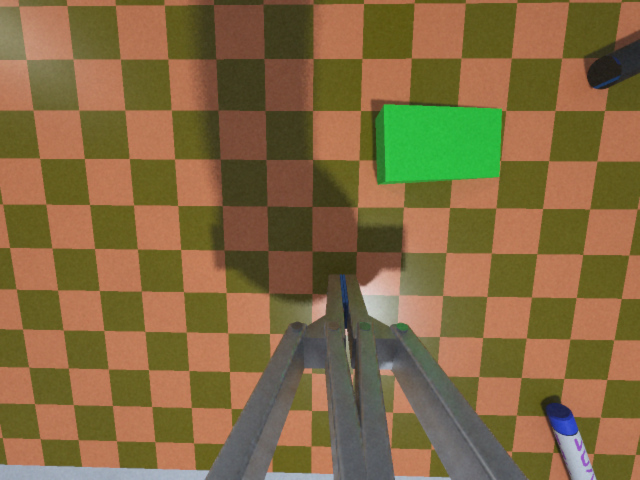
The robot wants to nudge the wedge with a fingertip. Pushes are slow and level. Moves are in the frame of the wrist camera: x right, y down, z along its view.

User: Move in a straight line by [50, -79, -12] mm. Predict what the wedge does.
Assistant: It slides along with almost no turn.
